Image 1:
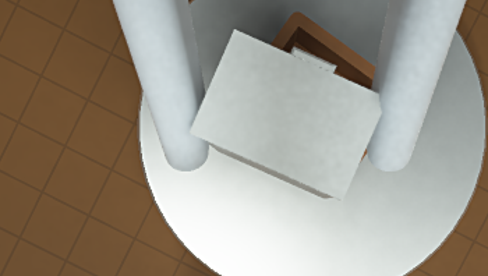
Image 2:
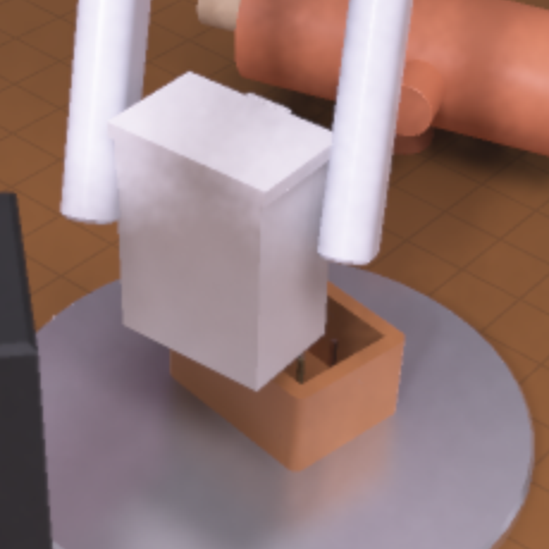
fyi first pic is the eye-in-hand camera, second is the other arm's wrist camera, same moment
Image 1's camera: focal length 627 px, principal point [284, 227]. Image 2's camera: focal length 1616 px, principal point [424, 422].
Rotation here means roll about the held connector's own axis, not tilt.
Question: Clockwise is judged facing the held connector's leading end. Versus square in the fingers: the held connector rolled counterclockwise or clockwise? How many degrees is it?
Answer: 24° counterclockwise

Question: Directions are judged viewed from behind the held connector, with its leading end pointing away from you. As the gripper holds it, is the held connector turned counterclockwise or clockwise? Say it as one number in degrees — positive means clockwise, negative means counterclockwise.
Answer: +24

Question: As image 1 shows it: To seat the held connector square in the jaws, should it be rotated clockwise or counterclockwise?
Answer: counterclockwise
